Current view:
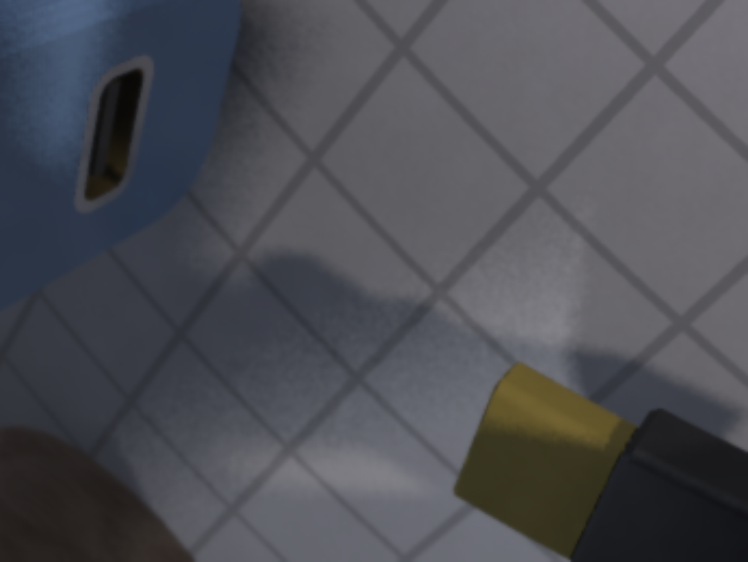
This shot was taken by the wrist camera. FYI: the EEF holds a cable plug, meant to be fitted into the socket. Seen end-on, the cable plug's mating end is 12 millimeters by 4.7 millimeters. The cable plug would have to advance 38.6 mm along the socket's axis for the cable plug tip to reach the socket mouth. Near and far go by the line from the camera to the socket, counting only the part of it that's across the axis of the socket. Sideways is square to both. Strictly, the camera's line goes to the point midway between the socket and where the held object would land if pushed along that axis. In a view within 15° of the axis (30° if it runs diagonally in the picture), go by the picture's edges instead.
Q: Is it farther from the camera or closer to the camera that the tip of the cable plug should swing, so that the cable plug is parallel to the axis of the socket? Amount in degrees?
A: 0°

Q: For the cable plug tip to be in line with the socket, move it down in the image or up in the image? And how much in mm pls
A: up, 2 mm

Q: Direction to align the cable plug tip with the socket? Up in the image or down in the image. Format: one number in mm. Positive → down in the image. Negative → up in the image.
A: -2

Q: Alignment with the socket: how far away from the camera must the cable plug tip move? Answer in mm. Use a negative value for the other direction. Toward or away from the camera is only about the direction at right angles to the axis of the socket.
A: +2

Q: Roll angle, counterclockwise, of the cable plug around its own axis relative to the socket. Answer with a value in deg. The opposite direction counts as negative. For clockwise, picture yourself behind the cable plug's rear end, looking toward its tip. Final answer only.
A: -5
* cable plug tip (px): (484, 428)
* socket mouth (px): (112, 135)
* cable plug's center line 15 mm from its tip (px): (670, 529)
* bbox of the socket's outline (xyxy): [84, 68, 143, 200]
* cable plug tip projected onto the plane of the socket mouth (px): (87, 150)
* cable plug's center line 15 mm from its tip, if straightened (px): (670, 529)
